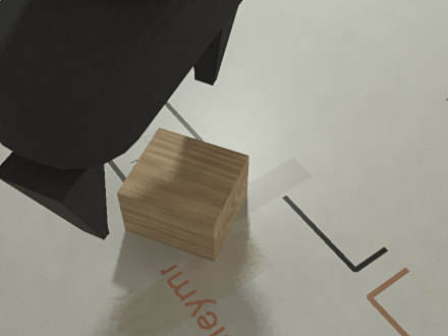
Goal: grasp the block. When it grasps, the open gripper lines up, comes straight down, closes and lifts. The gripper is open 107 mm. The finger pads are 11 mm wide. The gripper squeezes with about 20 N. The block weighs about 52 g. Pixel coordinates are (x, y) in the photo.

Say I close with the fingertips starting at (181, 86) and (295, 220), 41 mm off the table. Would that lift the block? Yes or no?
No
